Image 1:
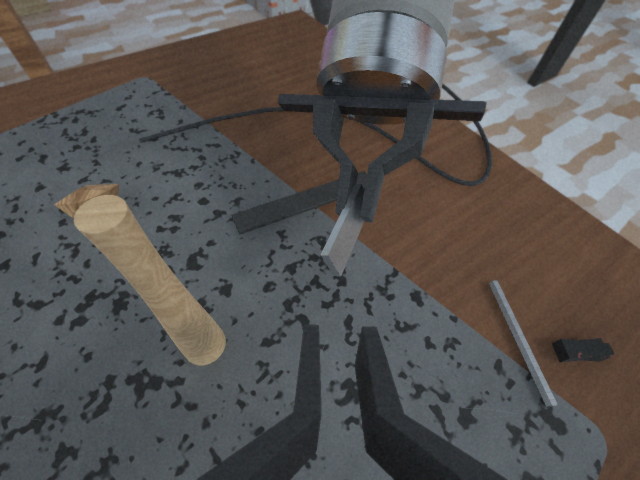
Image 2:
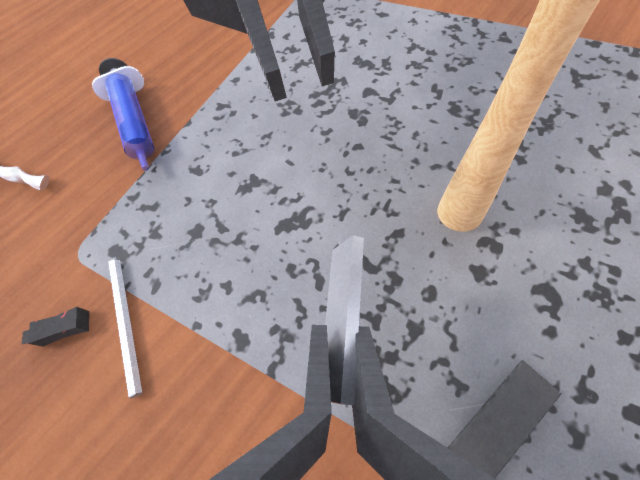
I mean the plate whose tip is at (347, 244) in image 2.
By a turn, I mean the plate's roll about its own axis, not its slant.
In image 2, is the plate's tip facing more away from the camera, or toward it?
Away

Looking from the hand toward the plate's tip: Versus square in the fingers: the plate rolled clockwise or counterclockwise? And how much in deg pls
19° clockwise

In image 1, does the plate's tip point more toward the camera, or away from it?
Toward
